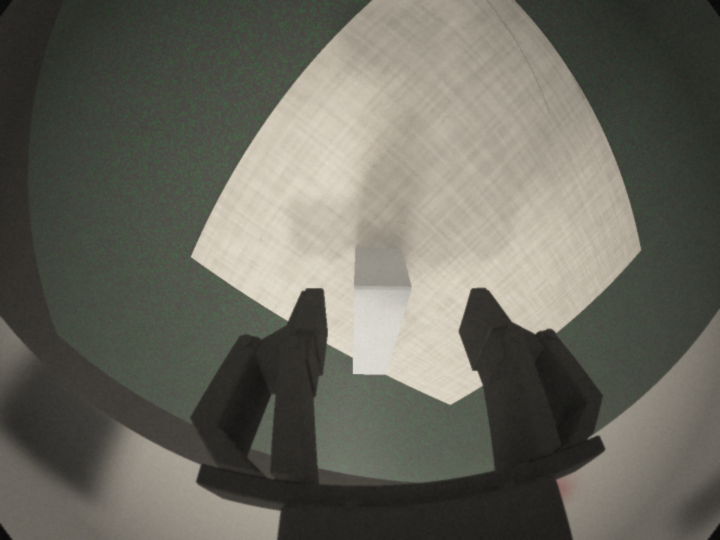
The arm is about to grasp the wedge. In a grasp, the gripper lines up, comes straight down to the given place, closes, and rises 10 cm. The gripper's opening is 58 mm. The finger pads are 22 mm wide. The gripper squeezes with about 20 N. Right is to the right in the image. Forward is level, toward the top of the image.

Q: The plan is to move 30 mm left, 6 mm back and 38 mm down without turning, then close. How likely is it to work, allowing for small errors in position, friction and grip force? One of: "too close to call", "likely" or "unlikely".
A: unlikely
